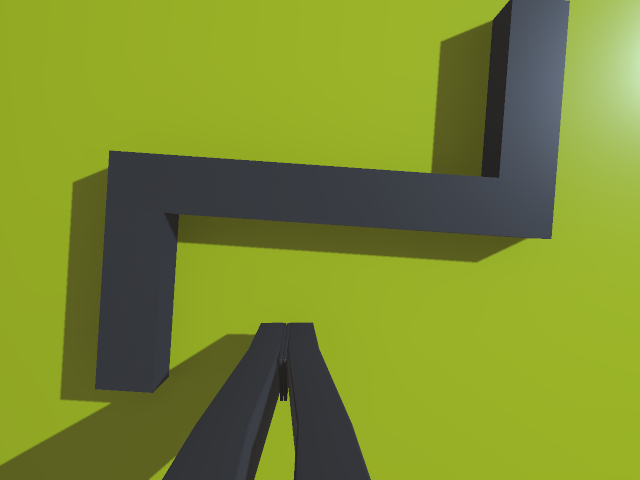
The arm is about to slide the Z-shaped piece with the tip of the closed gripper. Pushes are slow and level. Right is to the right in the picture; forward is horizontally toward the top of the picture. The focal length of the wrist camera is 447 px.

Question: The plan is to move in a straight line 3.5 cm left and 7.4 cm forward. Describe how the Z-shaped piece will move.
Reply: It slides, and turns clockwise by about 20° (seen from above).

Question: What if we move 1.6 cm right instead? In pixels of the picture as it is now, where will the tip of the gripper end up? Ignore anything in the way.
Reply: (331, 340)

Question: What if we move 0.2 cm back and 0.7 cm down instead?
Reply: (288, 342)
